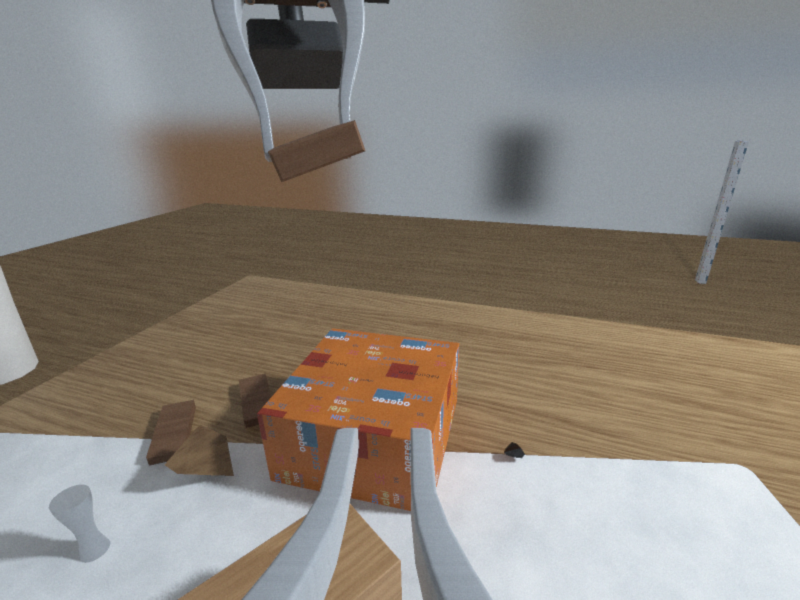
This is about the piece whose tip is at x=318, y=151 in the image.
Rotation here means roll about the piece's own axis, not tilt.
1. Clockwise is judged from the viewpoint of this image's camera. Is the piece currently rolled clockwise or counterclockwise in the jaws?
Counterclockwise
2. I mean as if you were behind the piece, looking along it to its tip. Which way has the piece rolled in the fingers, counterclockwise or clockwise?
Clockwise
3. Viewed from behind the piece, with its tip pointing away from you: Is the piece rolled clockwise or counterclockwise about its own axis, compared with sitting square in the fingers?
Clockwise
